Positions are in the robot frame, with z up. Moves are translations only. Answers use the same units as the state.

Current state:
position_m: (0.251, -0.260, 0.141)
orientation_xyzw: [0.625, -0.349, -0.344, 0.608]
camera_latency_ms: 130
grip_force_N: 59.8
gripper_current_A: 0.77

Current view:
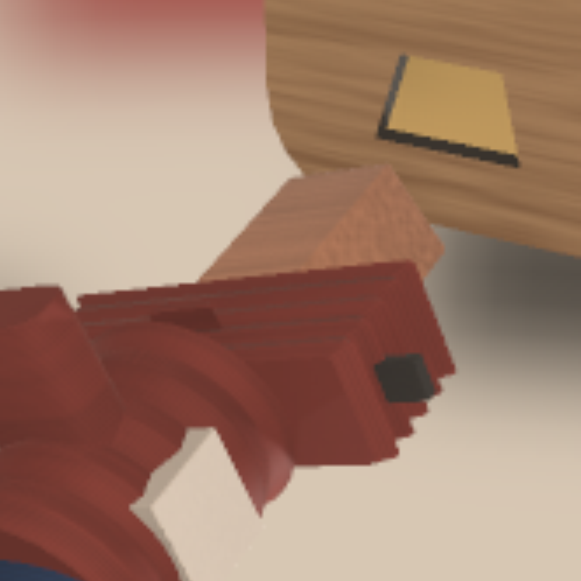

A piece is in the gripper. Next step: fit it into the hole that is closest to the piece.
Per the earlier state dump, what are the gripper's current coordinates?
(0.251, -0.260, 0.141)

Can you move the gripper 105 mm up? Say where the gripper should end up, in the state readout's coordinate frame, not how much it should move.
(0.251, -0.260, 0.246)

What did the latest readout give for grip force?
59.8 N
